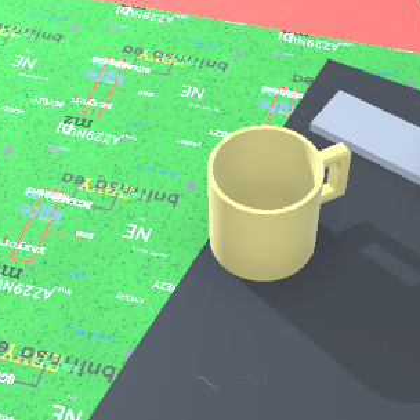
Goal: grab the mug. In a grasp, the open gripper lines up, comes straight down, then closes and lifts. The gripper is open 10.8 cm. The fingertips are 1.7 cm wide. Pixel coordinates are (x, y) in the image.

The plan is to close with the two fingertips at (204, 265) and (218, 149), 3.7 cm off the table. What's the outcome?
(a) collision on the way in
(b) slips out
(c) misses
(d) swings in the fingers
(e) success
b
